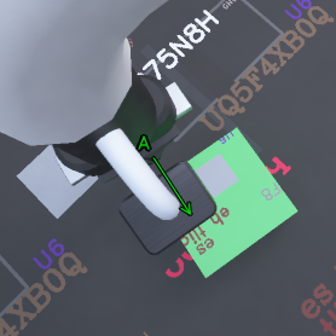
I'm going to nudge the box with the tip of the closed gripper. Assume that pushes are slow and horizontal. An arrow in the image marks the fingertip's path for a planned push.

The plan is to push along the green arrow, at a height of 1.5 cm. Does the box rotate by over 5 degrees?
Yes.
